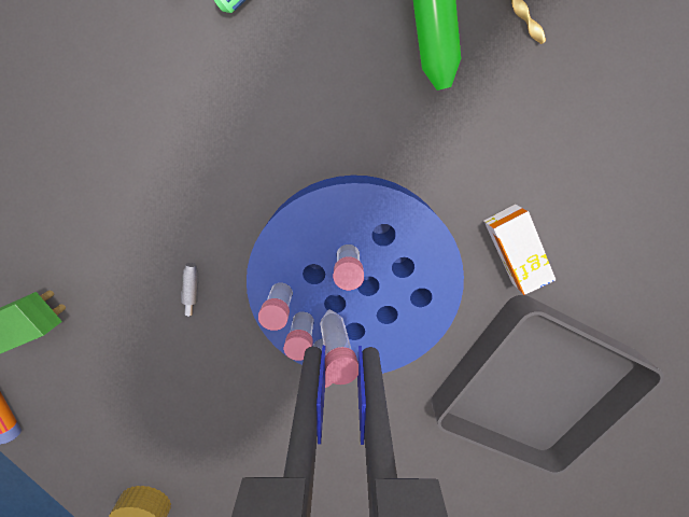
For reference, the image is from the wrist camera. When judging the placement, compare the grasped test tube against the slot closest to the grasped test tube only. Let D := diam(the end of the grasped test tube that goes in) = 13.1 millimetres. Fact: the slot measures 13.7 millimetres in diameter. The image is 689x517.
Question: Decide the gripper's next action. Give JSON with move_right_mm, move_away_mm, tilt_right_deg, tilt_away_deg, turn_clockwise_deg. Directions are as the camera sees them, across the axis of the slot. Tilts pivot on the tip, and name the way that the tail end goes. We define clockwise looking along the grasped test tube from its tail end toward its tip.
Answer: {"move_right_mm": 3.1, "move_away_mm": 1.4, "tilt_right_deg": -9, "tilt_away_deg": 0, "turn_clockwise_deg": 0}

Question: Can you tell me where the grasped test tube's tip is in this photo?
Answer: (329, 312)

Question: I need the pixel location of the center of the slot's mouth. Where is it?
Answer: (335, 304)

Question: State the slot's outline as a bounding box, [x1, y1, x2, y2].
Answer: [324, 294, 346, 313]

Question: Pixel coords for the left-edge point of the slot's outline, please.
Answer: (324, 303)

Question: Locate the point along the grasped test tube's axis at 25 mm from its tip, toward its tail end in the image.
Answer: (335, 337)

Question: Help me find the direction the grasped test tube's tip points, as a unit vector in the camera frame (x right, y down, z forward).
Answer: [-0.16, -0.40, 0.90]

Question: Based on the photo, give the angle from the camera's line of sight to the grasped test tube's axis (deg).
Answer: 32.8

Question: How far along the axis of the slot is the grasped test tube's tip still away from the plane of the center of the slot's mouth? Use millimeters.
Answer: 12 mm

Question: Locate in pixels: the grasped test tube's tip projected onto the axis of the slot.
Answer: (334, 314)

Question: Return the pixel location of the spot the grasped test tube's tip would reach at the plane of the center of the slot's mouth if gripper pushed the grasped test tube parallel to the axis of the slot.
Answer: (330, 301)
